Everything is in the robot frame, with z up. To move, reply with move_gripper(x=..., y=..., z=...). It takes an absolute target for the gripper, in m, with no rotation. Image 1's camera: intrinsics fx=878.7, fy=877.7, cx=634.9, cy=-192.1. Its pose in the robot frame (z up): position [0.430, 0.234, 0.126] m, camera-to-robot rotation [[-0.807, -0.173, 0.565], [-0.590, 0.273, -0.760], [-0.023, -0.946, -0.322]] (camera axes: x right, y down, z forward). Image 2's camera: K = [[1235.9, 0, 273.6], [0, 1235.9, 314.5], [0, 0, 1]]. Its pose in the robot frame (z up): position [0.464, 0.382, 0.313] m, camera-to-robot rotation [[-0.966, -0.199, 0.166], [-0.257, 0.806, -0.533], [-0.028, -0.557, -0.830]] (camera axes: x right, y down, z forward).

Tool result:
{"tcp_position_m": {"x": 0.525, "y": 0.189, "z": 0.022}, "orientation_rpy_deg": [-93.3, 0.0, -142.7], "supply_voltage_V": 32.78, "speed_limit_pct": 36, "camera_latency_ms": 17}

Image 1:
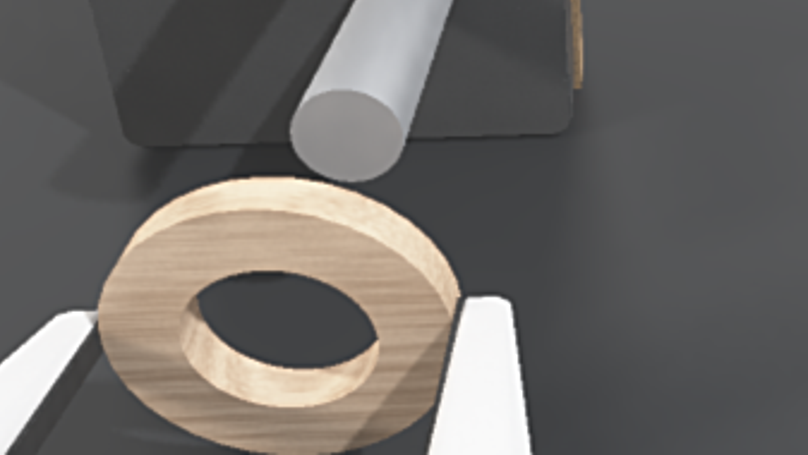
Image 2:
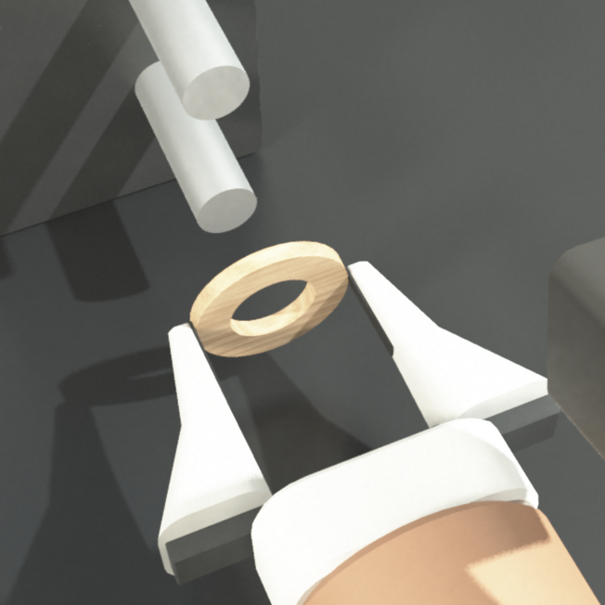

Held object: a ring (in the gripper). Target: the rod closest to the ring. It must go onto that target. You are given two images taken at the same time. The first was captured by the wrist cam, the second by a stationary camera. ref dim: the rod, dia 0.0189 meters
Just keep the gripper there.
move_gripper(x=0.525, y=0.189, z=0.022)
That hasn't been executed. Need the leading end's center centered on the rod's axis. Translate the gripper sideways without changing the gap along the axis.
move_gripper(x=0.525, y=0.189, z=0.027)
